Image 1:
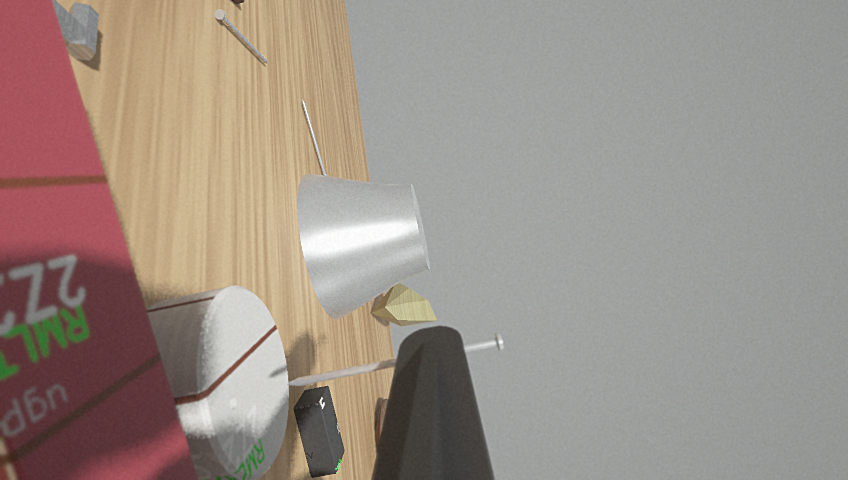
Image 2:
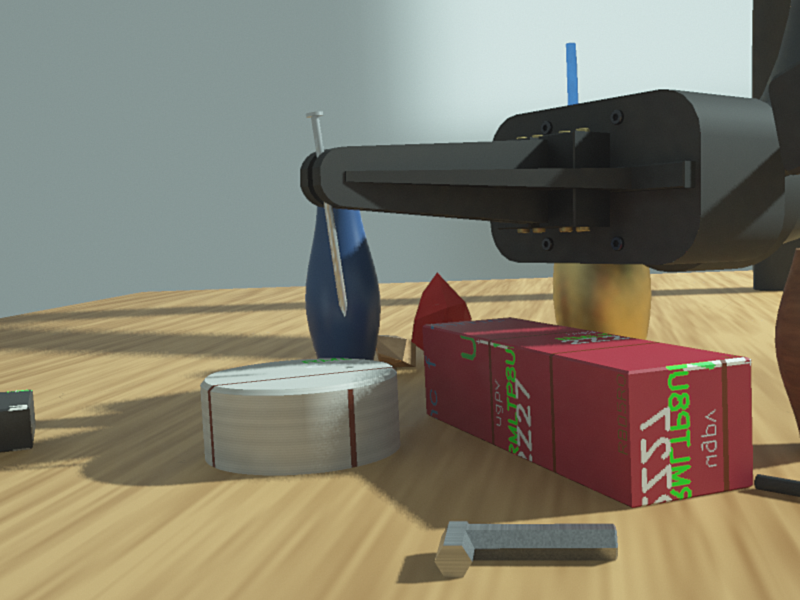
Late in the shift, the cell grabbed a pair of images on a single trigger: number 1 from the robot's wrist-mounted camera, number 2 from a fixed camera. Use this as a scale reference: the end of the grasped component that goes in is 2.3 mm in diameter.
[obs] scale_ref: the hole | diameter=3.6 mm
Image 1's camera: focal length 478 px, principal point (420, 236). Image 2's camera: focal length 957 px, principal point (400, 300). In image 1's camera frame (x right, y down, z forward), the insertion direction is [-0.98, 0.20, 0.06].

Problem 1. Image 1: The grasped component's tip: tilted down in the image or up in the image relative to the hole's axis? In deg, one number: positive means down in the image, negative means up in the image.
1
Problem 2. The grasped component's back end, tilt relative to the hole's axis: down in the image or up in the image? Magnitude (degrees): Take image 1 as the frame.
up, 1°
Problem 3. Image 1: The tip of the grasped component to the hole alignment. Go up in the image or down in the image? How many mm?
down, 2.2 mm
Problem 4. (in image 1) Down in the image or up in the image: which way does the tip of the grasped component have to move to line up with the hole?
down
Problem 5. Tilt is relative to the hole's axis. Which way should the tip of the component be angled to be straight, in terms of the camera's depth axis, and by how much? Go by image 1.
Away from the camera, 6°
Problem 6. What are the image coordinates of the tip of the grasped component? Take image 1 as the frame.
(287, 384)
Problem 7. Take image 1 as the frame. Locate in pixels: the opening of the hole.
(233, 402)
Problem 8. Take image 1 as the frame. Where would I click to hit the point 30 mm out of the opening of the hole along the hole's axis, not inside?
(339, 382)
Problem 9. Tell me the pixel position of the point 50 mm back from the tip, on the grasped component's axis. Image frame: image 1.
(467, 348)
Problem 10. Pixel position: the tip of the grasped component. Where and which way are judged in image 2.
(344, 316)
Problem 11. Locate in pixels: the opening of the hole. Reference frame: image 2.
(348, 367)
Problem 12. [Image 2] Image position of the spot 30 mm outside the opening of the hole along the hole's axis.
(342, 266)
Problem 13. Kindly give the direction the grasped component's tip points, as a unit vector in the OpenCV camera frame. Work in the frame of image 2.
[0.14, 0.99, 0.09]
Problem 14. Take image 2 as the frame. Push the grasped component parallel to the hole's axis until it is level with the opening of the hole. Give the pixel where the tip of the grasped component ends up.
(347, 368)
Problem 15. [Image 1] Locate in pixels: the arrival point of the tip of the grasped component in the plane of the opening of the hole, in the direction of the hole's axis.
(232, 394)
